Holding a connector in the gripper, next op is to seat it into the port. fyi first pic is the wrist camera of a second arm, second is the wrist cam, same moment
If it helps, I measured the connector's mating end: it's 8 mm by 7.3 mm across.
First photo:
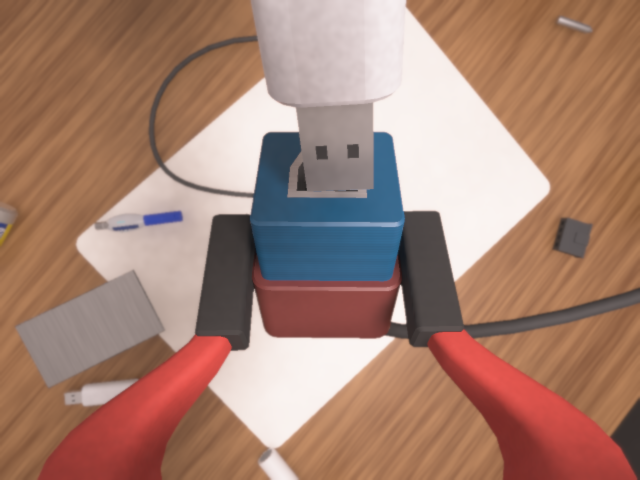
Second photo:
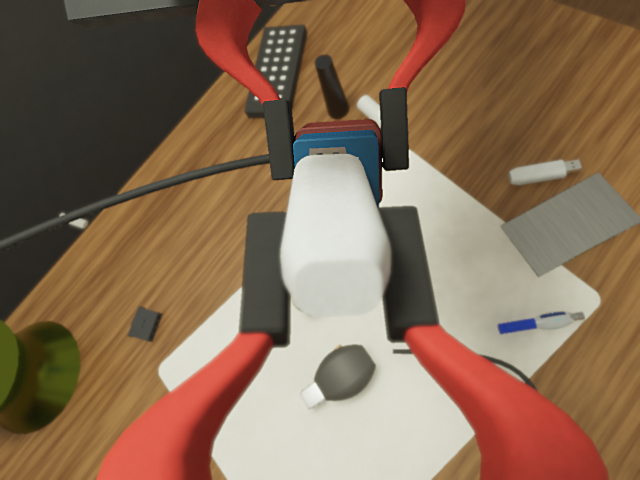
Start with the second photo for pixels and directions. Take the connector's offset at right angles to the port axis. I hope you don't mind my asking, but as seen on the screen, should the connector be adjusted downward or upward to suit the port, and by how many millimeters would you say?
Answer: Downward, 4.4 mm

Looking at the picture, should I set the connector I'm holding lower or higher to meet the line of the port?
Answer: lower

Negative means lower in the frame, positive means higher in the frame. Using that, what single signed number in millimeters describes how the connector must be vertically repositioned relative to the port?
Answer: -4.4 mm

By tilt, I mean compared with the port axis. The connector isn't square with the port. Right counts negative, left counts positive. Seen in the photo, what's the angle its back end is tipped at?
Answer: -5°

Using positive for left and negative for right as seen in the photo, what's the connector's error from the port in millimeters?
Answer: +2.0 mm

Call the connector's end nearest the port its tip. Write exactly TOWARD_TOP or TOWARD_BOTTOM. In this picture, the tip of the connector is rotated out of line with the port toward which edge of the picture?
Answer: TOWARD_TOP

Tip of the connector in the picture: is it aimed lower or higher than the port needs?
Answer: higher

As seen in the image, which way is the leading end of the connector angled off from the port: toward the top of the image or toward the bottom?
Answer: top
